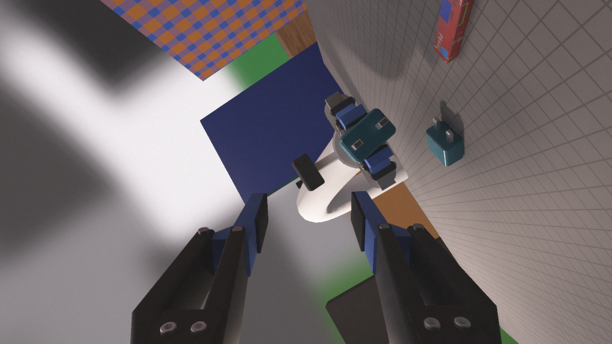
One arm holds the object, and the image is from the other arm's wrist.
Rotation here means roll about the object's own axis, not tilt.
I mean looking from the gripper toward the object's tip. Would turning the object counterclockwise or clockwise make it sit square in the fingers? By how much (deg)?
9.0° counterclockwise
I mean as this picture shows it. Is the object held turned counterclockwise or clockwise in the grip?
Counterclockwise
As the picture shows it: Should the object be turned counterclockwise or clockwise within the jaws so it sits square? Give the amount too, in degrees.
9.0° clockwise
